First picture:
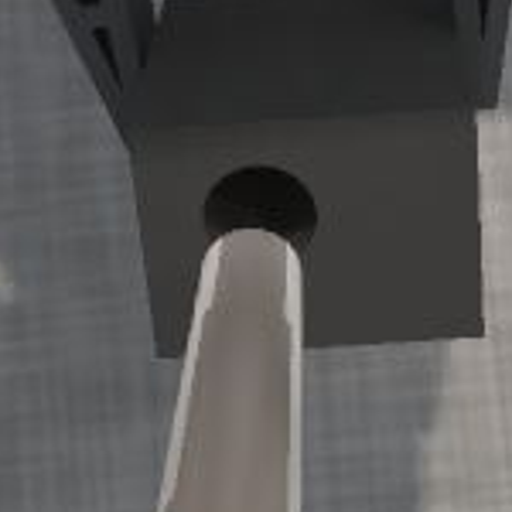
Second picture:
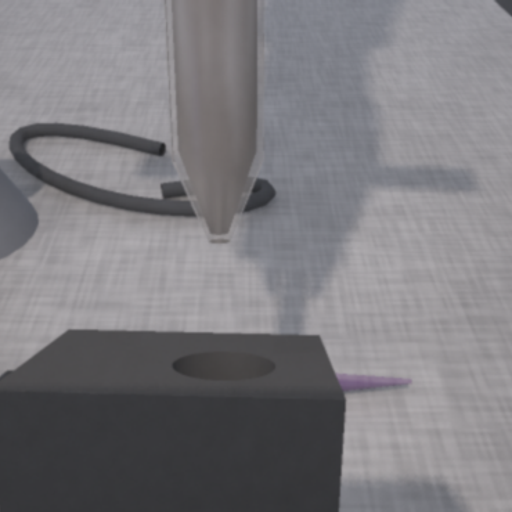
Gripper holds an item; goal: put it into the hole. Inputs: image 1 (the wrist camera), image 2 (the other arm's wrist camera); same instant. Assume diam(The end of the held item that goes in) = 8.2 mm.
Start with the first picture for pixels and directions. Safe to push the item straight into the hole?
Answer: Not yet. Tilt the item's tail end 8 deg farther from the camera, pivoting on its tip. Move the item 4 mm farther from the camera. Then slide it straight in.
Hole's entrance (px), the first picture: (260, 217)
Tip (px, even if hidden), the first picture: (254, 245)
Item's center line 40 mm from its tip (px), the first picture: (233, 467)
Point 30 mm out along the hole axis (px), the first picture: (246, 394)
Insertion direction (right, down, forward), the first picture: [-0.03, -0.39, 0.92]
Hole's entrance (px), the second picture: (224, 365)
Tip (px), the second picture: (219, 241)
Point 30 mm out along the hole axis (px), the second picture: (227, 57)
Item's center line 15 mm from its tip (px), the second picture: (215, 66)
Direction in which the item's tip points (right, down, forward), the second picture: [0.00, 0.92, 0.39]
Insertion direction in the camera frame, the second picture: [-0.02, 0.97, 0.25]
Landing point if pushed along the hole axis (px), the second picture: (218, 376)
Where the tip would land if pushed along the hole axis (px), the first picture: (259, 178)

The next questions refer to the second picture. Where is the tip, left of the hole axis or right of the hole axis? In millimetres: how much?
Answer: Left, 1 mm

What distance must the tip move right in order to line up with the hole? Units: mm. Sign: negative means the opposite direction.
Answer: 1
